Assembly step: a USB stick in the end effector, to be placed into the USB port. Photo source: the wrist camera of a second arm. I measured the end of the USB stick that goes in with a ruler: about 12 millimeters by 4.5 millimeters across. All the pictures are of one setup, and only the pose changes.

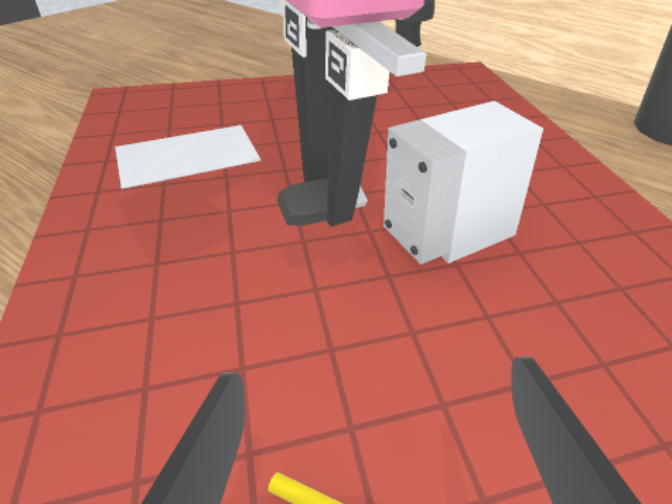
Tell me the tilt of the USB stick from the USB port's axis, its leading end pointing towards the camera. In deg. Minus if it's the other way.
-5
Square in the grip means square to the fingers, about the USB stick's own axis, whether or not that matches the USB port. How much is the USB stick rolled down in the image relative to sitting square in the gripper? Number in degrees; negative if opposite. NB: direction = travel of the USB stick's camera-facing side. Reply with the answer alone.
21
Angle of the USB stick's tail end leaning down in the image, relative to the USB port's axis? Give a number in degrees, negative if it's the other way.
-5

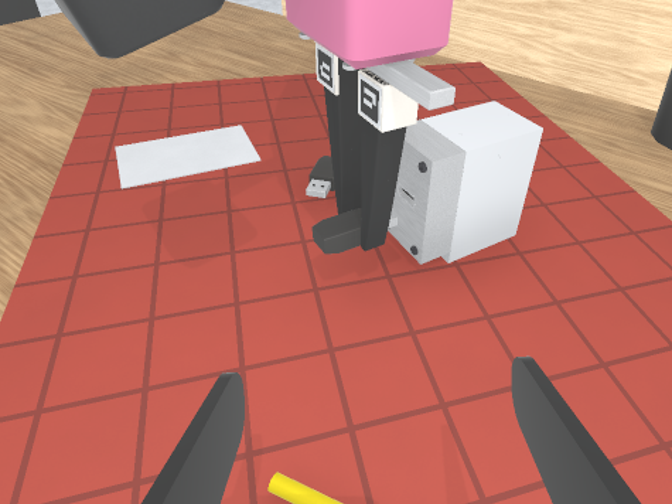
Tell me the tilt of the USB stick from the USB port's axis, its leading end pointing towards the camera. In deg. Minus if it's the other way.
0
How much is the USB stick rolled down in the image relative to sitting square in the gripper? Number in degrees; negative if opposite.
-7
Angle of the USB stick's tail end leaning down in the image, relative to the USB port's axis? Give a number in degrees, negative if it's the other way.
0

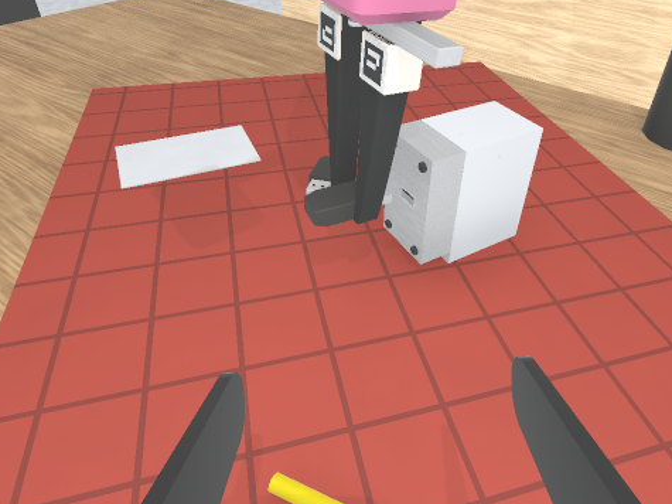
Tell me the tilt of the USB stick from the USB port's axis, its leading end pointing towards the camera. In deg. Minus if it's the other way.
3
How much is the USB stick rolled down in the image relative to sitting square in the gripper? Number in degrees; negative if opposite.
0
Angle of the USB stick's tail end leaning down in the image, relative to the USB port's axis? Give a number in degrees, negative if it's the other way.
-3

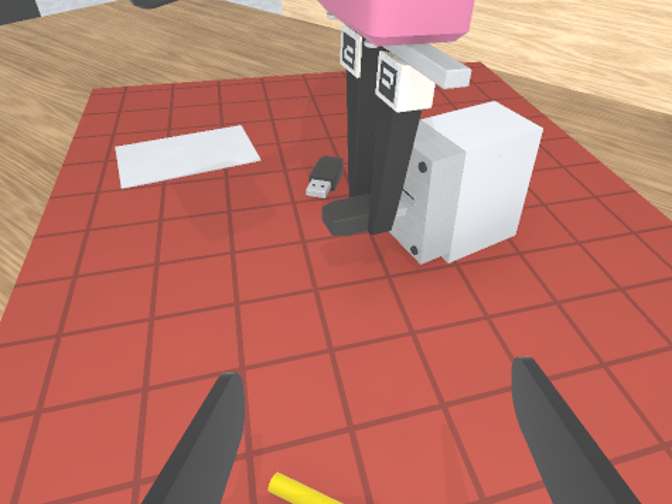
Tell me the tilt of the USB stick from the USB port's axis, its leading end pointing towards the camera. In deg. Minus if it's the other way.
1
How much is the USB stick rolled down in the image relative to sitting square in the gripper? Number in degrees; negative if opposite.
0
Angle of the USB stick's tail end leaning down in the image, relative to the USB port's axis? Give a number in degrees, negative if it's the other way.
-6

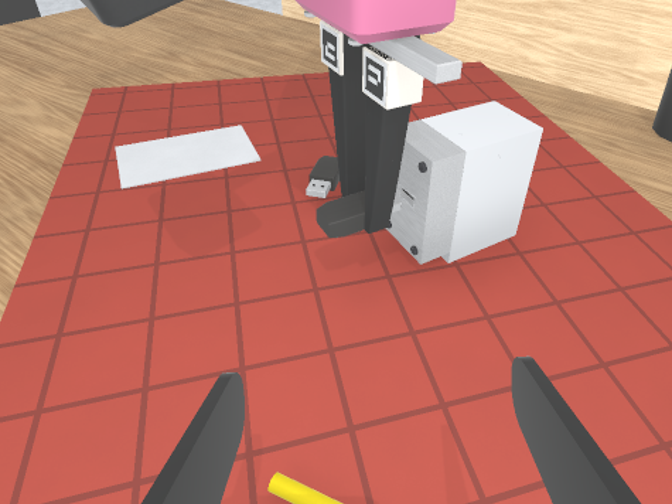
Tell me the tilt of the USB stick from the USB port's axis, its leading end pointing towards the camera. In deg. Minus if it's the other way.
0
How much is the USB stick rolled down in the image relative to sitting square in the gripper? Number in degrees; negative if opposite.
0
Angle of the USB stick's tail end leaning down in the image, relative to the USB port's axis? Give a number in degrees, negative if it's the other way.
0

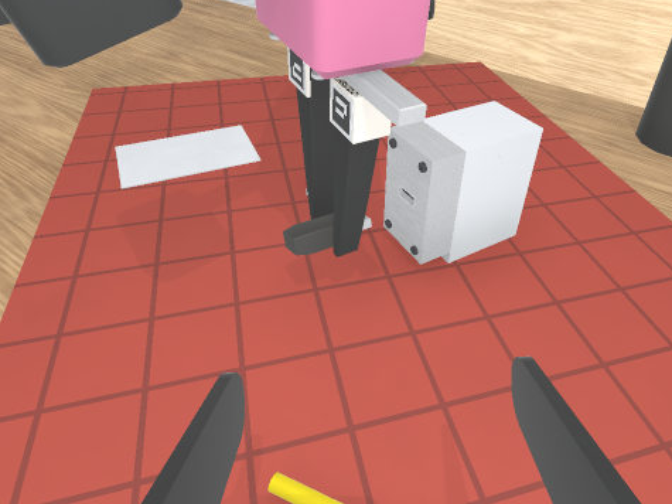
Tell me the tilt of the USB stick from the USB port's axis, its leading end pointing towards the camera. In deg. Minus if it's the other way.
-1
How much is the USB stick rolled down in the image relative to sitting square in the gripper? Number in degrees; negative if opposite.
-23
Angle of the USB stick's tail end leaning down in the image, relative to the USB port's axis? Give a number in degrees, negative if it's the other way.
-1

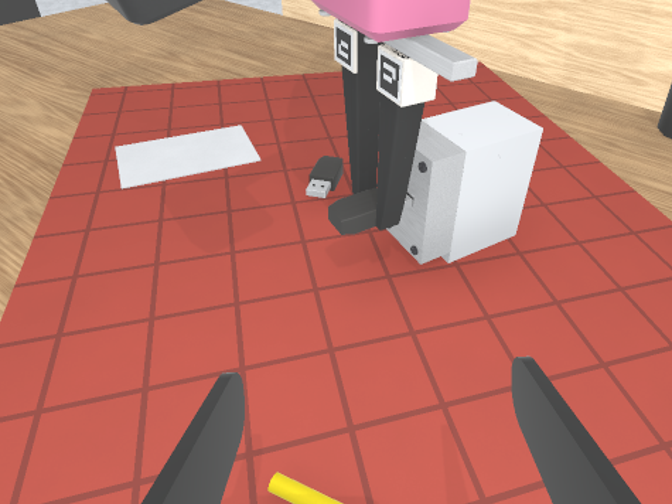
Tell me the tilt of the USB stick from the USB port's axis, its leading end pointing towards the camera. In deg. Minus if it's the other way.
0
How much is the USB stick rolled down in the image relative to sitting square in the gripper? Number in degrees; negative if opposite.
0
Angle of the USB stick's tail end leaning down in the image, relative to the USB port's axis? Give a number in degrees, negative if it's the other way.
1

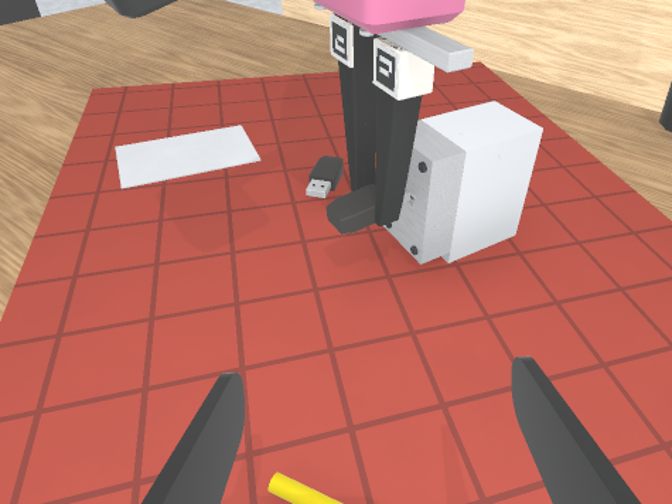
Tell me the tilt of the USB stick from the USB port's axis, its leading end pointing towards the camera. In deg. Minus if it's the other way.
1
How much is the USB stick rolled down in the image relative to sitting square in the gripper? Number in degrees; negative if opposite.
0
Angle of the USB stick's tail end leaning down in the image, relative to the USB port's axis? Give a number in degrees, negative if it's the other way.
5
